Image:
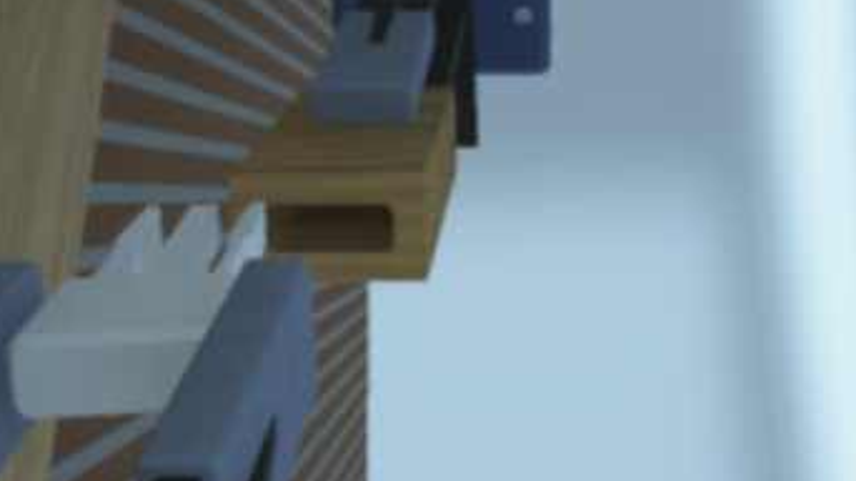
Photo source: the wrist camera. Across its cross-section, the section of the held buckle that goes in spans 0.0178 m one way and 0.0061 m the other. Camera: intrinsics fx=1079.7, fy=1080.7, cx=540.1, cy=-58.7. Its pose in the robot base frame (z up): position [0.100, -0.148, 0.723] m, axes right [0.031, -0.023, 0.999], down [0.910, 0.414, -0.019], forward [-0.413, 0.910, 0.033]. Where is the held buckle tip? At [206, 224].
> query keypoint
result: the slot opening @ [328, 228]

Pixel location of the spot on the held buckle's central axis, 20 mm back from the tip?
[167, 288]

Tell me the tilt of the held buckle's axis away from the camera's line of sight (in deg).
25

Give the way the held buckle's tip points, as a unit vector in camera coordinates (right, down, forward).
[-0.07, -0.13, 0.99]

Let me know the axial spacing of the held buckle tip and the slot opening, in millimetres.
7.9

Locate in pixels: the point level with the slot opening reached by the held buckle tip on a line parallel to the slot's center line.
[223, 203]

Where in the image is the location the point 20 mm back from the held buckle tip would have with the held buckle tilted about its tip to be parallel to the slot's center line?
[152, 291]

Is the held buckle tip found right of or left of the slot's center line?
left

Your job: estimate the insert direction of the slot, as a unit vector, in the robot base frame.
[-0.54, 0.84, 0.05]

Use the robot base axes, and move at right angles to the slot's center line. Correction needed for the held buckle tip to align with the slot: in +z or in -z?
+z

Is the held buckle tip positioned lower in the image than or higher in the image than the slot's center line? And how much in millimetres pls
3.8 mm higher

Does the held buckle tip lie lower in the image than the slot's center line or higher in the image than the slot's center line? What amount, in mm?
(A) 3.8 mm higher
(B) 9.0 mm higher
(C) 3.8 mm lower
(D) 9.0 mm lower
A

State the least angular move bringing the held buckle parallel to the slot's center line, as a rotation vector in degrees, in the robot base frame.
[4, 3, 1]

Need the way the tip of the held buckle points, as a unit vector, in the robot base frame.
[-0.53, 0.85, -0.03]

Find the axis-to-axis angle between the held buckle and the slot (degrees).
5
